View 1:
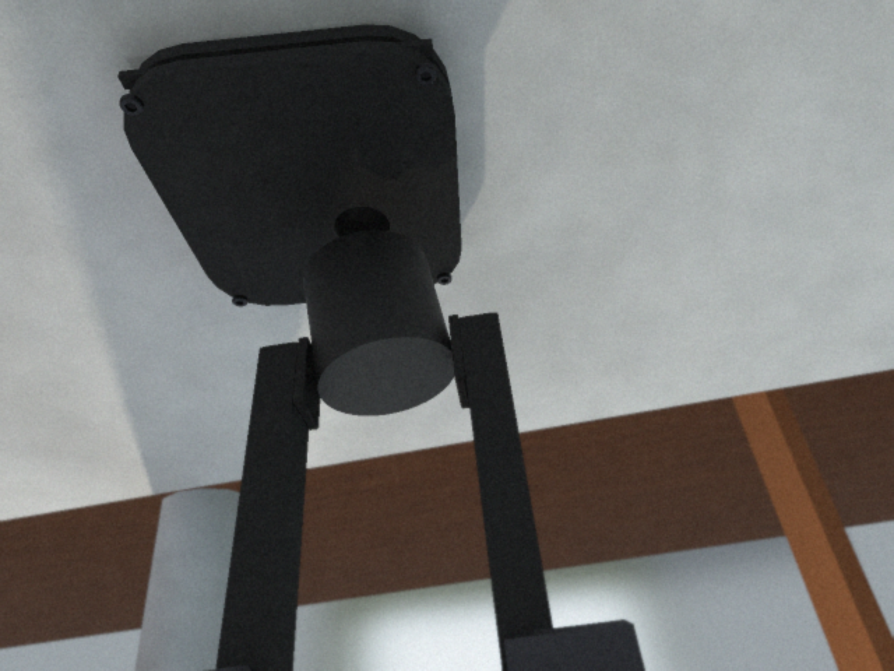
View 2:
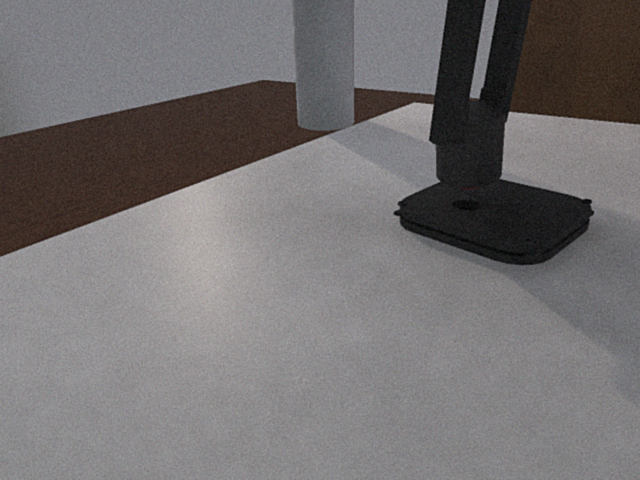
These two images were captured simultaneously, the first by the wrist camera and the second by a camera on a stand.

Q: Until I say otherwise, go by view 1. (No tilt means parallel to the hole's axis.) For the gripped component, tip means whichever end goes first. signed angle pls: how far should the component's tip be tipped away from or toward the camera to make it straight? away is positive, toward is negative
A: -2.5°

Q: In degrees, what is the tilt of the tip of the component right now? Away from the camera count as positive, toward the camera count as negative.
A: +2.5°

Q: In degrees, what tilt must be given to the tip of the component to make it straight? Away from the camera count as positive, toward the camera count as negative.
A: -2.5°

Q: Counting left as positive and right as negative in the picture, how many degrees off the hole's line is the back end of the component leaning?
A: -7.8°

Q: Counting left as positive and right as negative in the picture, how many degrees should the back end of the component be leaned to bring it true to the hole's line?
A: 7.8°

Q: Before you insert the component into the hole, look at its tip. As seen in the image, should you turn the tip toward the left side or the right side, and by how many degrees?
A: The right side, 7.8 degrees
